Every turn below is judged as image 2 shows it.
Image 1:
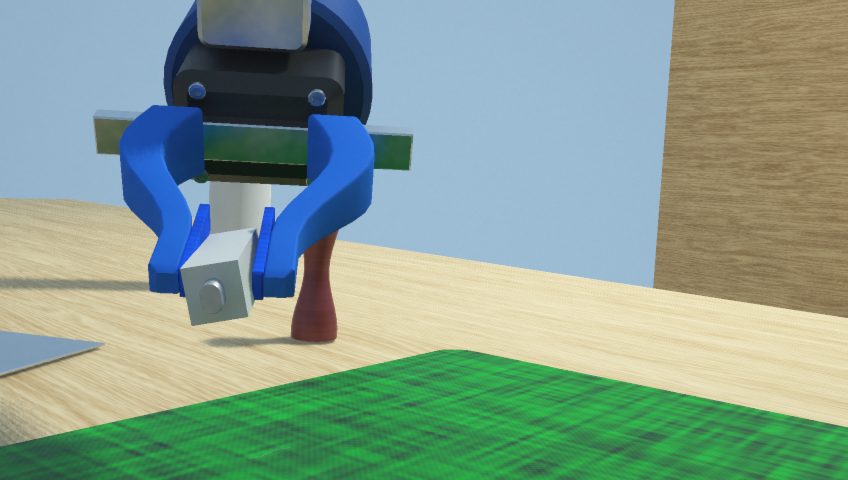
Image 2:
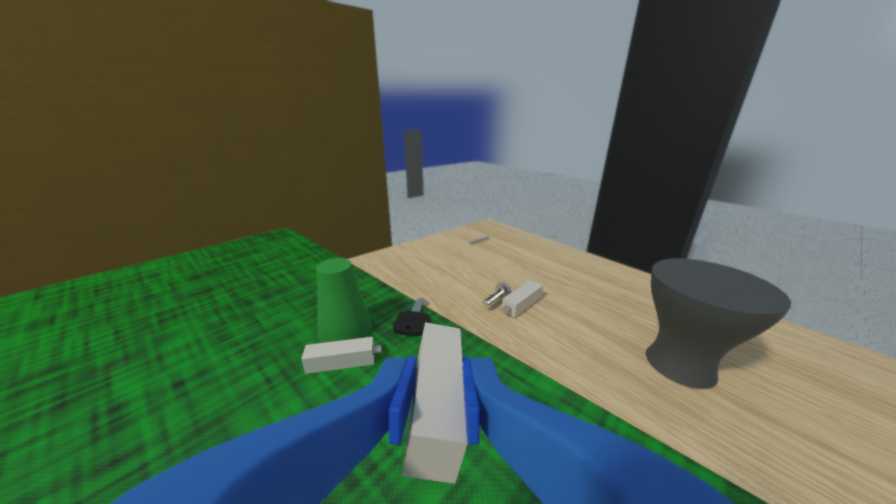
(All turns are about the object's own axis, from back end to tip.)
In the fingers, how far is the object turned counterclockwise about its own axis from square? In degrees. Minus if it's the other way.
-12

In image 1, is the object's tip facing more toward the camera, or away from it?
Toward
